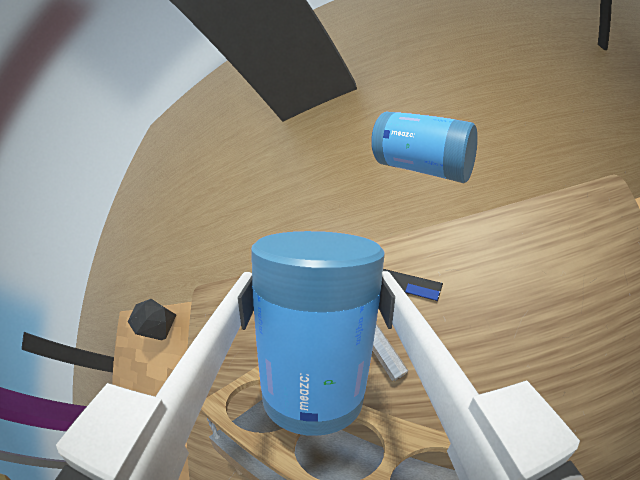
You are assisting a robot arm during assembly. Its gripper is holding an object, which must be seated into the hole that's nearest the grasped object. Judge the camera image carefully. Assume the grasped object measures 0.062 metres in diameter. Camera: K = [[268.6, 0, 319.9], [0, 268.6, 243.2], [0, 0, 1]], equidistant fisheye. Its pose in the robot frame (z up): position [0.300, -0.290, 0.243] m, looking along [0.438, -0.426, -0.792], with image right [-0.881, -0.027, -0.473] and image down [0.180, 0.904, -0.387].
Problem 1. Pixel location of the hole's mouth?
(339, 446)
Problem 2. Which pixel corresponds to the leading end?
(312, 399)
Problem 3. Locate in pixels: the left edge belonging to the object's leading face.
(267, 395)
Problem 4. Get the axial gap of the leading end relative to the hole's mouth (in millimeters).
41.6 mm
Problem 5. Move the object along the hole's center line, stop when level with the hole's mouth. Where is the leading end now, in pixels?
(313, 436)
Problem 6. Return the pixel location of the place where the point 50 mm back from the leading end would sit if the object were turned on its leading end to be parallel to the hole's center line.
(311, 334)
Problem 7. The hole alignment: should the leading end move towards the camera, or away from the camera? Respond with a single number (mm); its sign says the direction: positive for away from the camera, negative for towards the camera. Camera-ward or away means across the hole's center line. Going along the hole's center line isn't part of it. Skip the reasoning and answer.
-8.8
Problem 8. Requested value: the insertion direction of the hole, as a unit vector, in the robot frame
[0.28, 0.78, -0.56]
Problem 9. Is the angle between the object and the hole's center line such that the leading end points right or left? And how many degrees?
left, 2°
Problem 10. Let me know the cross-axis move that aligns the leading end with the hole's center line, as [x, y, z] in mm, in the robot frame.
[-19.6, 5.4, -2.1]
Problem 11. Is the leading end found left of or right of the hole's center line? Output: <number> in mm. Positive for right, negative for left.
-18.5
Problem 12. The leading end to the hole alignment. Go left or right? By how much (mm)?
right, 18.5 mm
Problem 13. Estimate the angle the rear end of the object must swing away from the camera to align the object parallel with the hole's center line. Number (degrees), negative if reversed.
0
